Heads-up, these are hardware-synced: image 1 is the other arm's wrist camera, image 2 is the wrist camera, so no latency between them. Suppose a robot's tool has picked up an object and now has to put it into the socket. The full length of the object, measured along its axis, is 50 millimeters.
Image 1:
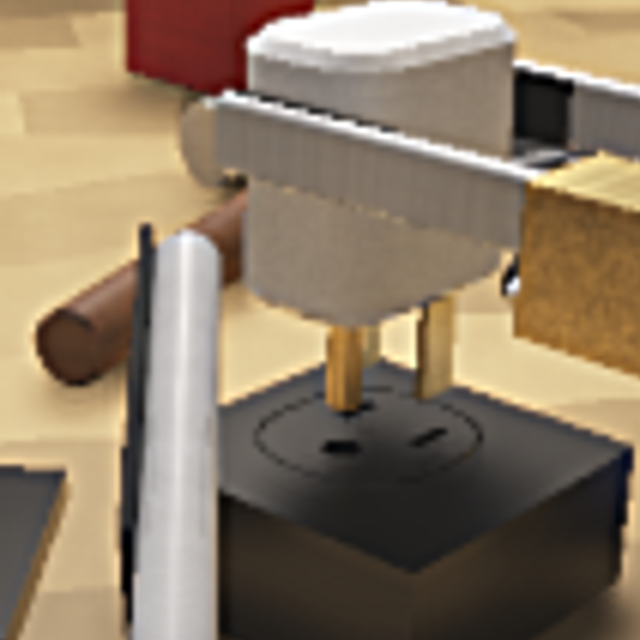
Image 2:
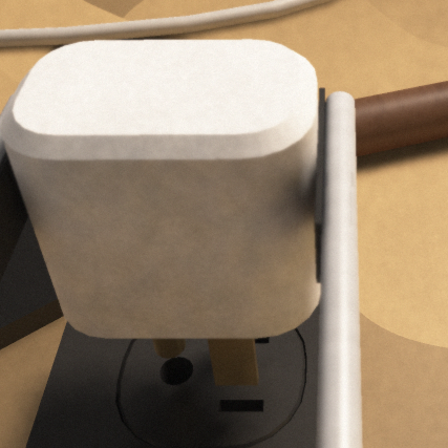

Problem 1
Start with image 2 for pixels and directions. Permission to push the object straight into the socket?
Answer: Yes. It's lined up and straight, so slide it straight in.
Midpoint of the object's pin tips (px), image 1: (371, 392)
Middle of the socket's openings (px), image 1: (369, 434)
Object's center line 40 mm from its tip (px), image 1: (383, 101)
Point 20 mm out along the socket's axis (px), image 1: (375, 296)
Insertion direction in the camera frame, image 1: [-0.01, 0.93, 0.37]
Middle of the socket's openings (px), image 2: (213, 370)
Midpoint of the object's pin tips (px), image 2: (208, 347)
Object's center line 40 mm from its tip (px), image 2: (173, 149)
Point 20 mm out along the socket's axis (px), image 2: (198, 288)
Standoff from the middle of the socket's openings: 6.3 mm
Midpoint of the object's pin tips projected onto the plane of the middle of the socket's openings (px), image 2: (212, 371)
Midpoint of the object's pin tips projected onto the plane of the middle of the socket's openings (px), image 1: (370, 435)
